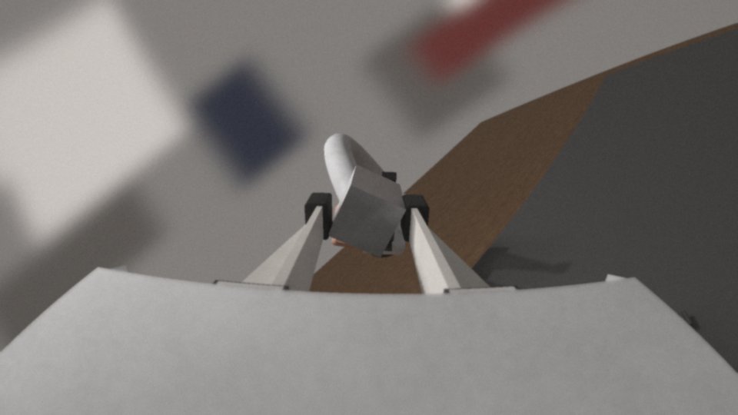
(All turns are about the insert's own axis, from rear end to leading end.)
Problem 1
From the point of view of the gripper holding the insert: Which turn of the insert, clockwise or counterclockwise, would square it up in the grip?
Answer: counterclockwise
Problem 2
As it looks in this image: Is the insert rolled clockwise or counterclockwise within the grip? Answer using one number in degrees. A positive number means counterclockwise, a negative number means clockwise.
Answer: -23
